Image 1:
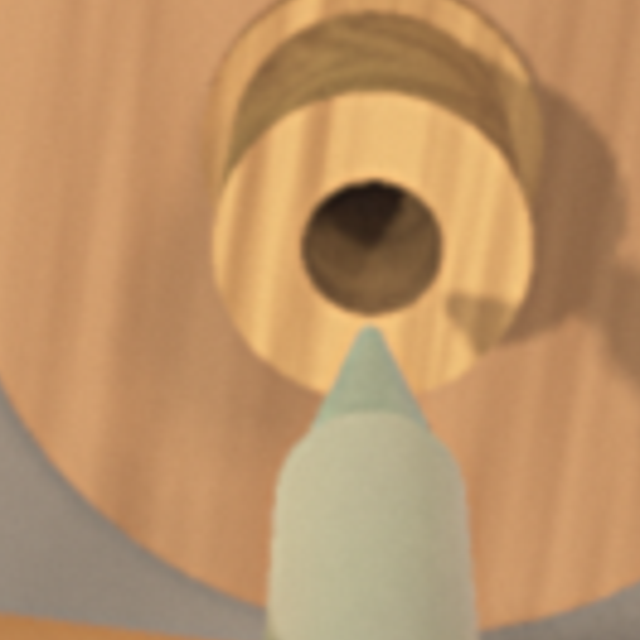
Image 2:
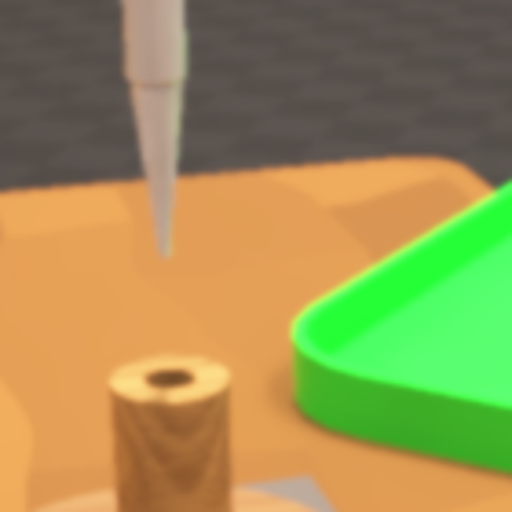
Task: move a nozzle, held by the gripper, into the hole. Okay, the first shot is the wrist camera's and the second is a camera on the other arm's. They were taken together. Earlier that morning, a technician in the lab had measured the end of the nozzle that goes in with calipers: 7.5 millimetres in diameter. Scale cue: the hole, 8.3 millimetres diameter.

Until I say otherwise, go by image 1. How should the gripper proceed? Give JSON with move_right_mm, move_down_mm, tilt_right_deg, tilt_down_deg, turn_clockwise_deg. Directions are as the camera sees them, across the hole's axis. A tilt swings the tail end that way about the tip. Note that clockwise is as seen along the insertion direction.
{"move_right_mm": 0.2, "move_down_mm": 0.0, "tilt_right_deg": 0, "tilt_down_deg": 0, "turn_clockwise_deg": 0}
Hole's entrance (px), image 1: (372, 248)
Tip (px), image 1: (369, 338)
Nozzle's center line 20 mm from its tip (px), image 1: (370, 450)
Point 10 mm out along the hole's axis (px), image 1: (372, 290)
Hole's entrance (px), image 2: (169, 378)
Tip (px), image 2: (164, 255)
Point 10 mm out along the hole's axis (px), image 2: (167, 318)
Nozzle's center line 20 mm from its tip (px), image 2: (158, 127)
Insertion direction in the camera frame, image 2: [0.00, 0.93, 0.36]
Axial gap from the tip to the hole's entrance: 20.1 mm
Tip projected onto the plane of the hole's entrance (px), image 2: (169, 378)
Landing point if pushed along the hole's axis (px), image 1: (369, 248)
